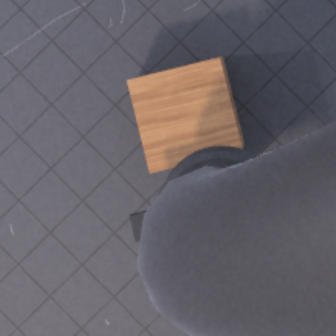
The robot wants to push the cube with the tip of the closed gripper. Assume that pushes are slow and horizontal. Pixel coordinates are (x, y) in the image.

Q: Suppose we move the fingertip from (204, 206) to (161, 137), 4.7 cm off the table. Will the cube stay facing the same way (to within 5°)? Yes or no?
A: No
